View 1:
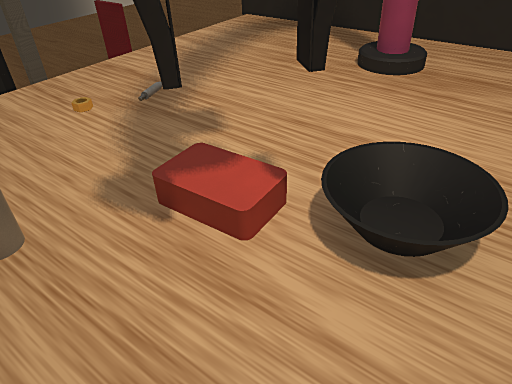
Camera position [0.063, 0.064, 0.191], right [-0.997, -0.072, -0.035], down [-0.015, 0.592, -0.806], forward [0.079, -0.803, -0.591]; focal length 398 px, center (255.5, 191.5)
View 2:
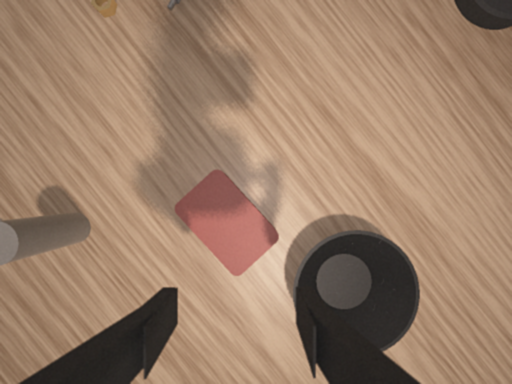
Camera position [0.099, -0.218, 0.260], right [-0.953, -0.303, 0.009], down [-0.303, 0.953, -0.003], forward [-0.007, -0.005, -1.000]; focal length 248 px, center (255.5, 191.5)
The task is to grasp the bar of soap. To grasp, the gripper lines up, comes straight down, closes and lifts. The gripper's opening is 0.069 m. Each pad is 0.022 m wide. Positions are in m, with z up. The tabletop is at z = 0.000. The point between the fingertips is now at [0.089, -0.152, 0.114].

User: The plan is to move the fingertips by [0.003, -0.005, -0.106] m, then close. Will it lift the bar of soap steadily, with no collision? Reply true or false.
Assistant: false

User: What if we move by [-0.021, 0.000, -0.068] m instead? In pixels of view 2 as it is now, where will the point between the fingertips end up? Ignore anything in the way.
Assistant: [265, 276]

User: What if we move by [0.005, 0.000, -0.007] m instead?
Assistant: [230, 297]

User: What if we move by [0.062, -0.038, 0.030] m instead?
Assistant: [130, 216]

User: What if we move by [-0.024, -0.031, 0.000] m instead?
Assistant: [292, 266]
